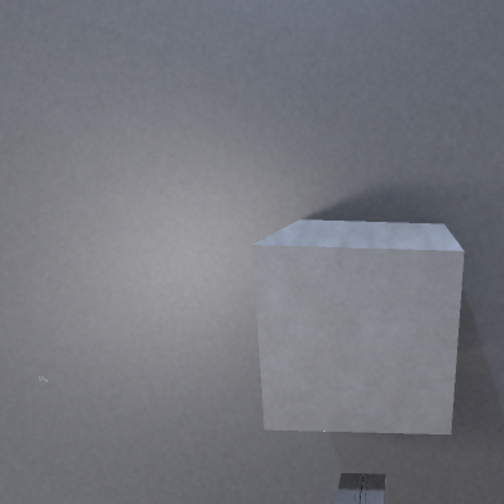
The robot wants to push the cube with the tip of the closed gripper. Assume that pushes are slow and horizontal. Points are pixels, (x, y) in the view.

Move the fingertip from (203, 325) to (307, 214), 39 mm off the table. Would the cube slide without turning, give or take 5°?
No
